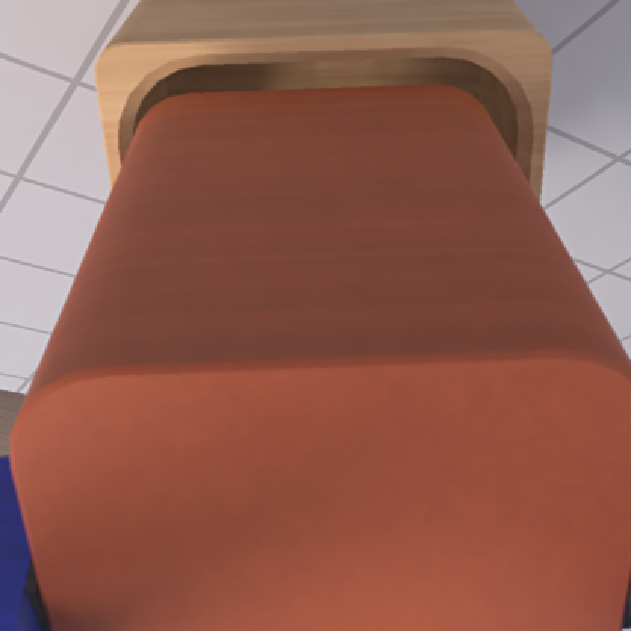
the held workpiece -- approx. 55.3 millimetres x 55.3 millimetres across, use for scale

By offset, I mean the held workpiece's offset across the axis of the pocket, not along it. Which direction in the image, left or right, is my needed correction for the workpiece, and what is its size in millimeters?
Right, 2 mm

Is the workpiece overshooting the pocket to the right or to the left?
left
